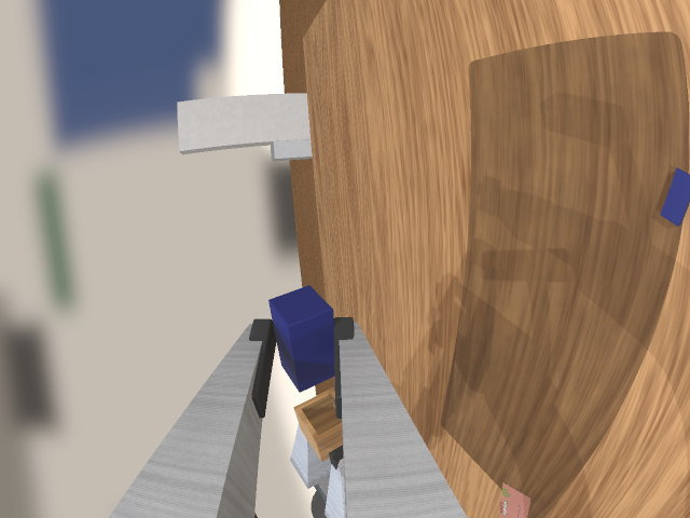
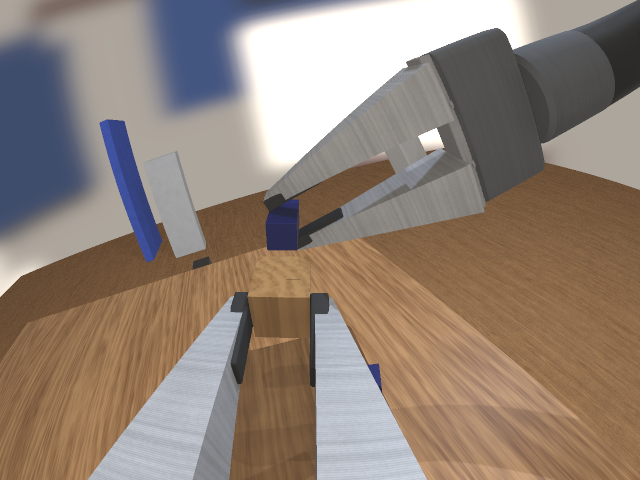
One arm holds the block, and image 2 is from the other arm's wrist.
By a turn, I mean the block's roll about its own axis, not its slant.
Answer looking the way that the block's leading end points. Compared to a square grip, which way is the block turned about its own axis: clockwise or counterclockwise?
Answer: Counterclockwise
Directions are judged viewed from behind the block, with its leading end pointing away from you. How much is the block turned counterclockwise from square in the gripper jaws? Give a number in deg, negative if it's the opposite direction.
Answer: 30.7
